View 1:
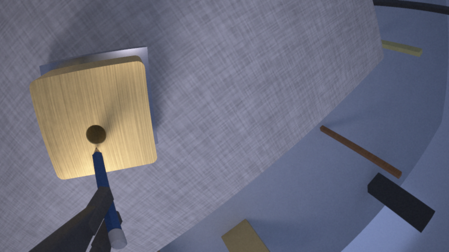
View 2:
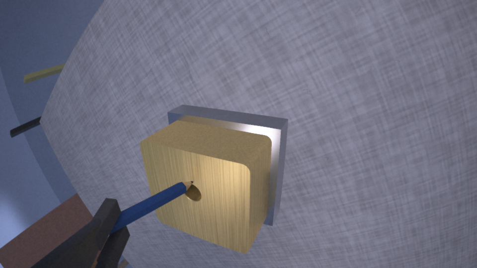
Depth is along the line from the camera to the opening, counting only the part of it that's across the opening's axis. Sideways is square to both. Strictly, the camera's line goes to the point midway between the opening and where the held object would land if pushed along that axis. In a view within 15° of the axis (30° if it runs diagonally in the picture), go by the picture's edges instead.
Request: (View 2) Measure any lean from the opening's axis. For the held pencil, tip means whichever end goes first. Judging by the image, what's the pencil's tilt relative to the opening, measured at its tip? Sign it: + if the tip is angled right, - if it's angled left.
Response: 12°

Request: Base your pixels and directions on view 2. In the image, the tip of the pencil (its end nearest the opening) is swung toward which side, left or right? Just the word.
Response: right

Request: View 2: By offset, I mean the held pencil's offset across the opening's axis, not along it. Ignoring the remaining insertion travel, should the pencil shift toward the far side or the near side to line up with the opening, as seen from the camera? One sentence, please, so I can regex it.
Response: It should shift toward the far side.

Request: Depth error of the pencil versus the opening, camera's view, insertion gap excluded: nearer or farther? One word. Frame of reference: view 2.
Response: nearer

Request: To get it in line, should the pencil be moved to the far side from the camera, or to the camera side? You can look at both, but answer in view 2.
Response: To the far side from the camera, 10 mm.
